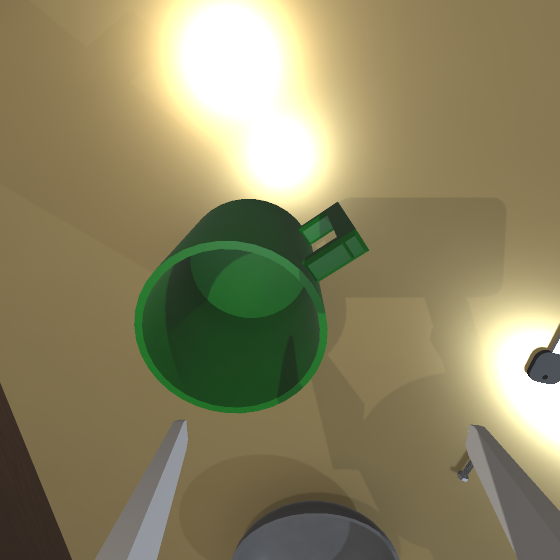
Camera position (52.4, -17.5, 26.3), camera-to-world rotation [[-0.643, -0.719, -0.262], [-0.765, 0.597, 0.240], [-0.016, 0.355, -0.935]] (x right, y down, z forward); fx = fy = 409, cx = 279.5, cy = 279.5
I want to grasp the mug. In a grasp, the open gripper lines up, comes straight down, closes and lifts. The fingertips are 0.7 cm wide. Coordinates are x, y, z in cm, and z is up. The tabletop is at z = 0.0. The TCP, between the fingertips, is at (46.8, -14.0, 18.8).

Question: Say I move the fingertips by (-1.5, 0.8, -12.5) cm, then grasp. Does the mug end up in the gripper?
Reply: Yes

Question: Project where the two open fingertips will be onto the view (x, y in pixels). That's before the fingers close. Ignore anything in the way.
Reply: (250, 289) and (371, 290)

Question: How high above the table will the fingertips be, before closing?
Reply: 6.3 cm

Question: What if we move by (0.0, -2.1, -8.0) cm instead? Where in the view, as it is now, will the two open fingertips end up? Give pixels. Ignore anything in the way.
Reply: (269, 263) and (430, 265)
